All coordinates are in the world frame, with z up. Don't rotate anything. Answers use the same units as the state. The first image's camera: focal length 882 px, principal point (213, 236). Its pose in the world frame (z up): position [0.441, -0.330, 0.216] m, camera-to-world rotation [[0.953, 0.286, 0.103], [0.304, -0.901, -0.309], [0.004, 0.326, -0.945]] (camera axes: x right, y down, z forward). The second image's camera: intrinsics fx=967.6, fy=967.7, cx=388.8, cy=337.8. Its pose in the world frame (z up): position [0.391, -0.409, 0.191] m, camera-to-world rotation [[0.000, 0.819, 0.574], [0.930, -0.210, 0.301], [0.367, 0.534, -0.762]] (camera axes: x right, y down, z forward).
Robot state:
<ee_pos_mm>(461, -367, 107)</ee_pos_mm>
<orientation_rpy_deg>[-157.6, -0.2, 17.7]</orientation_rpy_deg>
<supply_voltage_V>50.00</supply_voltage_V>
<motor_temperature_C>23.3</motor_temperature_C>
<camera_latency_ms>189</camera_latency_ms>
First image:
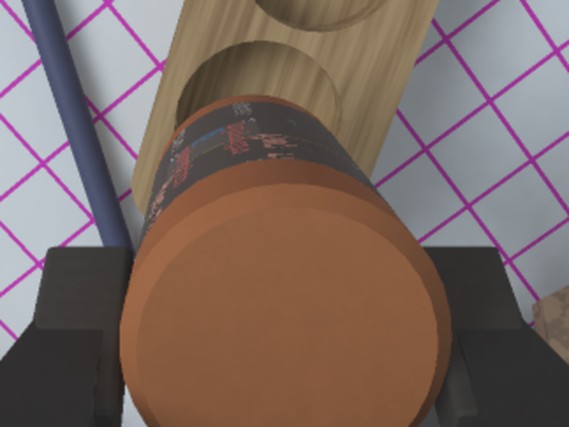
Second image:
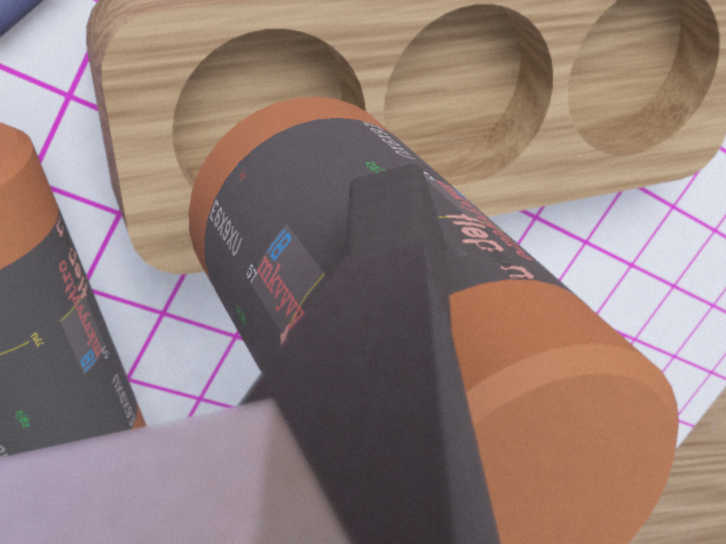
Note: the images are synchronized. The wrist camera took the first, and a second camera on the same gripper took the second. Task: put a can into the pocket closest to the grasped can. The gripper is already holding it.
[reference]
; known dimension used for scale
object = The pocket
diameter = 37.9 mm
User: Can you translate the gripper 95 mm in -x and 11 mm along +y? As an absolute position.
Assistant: (366, -356, 107)

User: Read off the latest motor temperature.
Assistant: 23.3 C

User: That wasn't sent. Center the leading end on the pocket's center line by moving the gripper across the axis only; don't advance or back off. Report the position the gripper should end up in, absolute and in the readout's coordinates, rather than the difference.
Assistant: (463, -361, 107)
